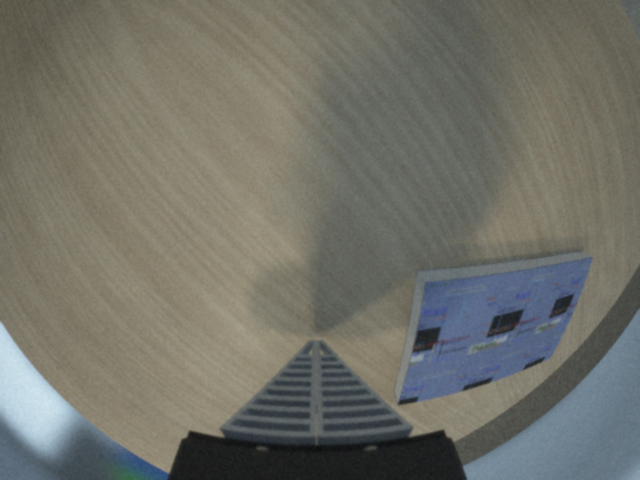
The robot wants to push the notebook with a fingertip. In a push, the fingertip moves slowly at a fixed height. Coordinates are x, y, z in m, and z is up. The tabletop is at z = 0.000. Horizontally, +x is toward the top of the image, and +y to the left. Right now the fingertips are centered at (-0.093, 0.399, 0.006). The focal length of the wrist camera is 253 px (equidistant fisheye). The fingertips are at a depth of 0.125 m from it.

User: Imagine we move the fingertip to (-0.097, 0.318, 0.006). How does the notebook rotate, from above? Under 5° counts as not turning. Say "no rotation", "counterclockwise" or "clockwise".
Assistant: no rotation

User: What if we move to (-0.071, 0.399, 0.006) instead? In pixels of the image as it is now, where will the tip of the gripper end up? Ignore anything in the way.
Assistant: (315, 310)

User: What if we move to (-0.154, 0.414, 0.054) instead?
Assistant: (290, 467)

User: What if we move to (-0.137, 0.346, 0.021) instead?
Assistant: (403, 404)
